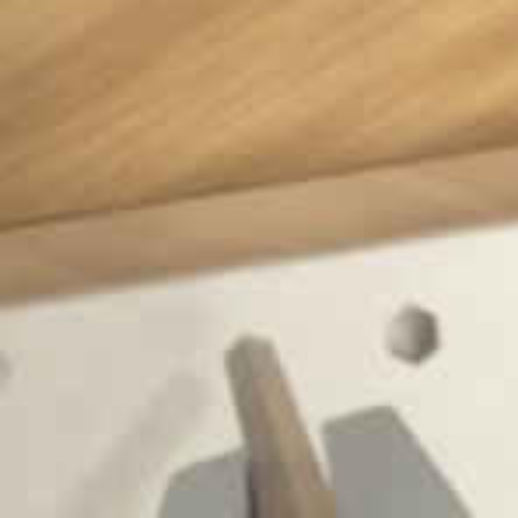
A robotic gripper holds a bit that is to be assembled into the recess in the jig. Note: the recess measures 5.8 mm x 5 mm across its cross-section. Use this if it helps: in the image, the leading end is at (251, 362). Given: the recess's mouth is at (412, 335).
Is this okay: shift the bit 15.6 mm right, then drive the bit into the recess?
Not yet. Swing the bit's tail end 5° left, pivoting on its leading end. Roll it 8° clockwise, as seen from its tail end. Then make that move, and guide it straight in.
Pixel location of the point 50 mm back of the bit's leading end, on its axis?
(296, 508)
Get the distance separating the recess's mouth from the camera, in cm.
20.2 cm
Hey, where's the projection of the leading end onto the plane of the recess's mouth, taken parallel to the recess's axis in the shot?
(254, 336)
